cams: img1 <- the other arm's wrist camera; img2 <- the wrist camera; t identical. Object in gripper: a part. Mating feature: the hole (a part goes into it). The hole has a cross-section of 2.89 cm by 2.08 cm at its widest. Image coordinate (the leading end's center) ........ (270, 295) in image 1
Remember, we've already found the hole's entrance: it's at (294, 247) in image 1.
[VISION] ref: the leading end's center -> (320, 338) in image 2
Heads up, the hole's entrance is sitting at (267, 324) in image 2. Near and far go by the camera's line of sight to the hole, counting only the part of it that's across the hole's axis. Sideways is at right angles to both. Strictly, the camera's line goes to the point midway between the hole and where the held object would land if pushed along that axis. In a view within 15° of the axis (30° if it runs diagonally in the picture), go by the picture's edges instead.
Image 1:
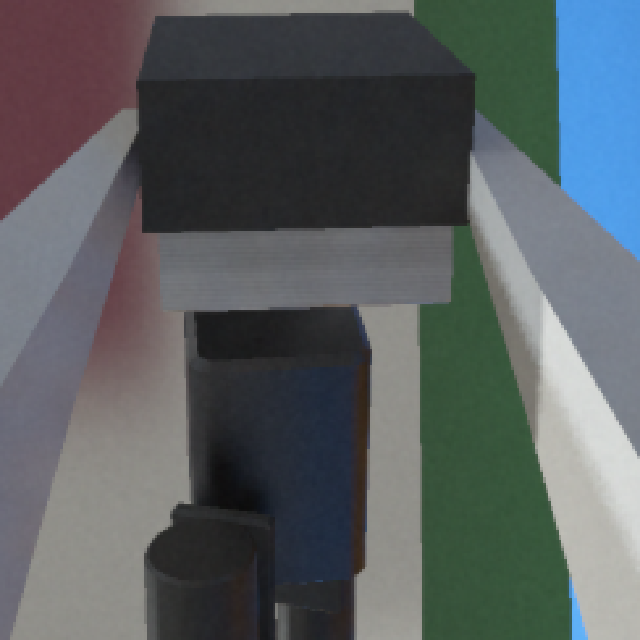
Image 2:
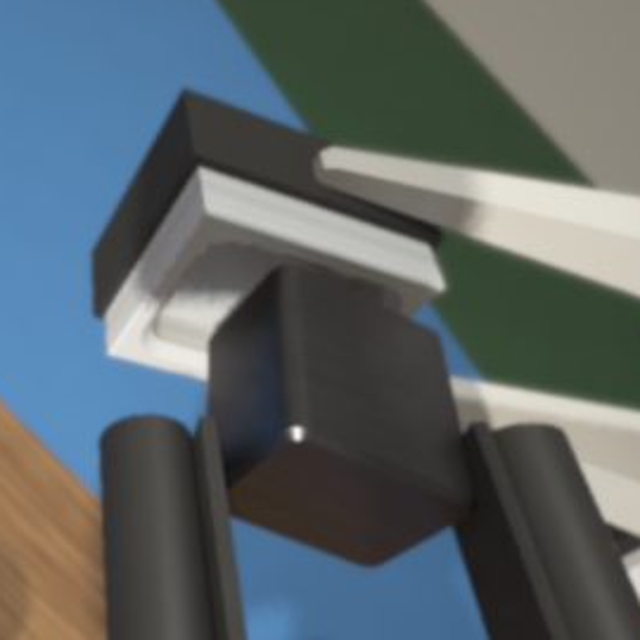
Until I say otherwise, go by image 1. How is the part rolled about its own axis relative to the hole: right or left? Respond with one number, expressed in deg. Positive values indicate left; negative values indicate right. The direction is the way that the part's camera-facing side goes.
-3
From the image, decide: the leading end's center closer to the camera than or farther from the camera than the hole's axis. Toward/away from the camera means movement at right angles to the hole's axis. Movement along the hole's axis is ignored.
Closer
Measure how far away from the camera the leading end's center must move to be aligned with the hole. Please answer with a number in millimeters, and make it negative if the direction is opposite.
6.1
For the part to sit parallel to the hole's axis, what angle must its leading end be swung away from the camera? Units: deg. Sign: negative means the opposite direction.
8
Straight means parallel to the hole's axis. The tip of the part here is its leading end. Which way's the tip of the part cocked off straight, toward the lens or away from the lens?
Toward
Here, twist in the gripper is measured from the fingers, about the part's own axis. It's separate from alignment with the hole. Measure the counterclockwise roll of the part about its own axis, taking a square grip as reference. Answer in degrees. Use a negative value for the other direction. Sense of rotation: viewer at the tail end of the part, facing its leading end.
-22
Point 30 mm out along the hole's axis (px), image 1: (296, 483)
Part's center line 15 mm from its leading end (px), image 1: (270, 409)
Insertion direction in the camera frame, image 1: [0.00, -0.97, -0.23]
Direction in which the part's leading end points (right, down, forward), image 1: [0.01, -0.93, -0.36]
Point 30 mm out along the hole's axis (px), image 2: (304, 503)
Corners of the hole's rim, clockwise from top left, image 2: (217, 244), (399, 301), (308, 389), (144, 345)
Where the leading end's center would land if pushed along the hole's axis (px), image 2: (315, 320)
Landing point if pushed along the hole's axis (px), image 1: (270, 266)
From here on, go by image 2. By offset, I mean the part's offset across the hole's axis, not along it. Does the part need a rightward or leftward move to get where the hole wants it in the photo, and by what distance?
Leftward, 6.4 mm
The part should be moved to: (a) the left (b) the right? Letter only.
a
